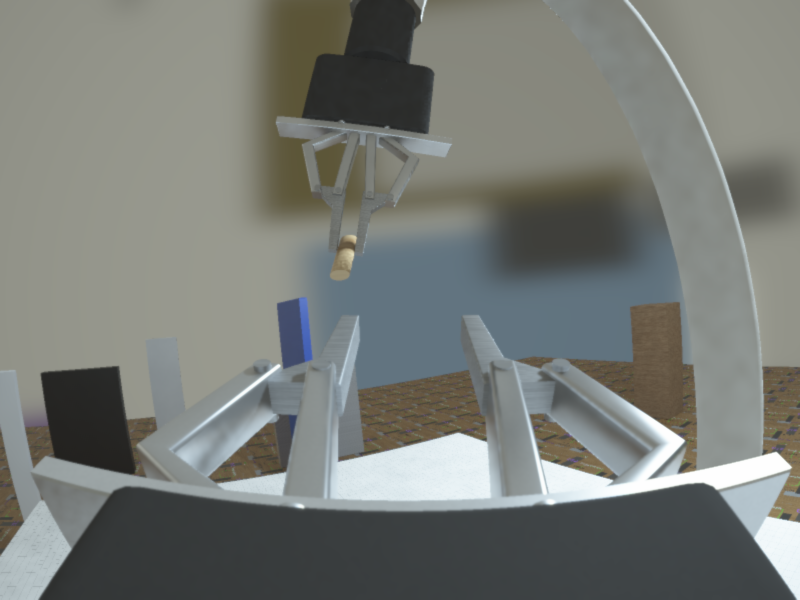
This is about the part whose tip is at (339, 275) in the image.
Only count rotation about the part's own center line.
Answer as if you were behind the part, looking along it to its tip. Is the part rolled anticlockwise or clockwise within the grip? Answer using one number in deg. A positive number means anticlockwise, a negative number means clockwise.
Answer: -14.8
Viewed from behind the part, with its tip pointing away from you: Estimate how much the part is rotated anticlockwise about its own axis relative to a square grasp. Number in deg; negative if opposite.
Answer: -14.8
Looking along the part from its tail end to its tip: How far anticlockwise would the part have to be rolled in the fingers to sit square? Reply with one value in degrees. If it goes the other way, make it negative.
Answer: 14.8
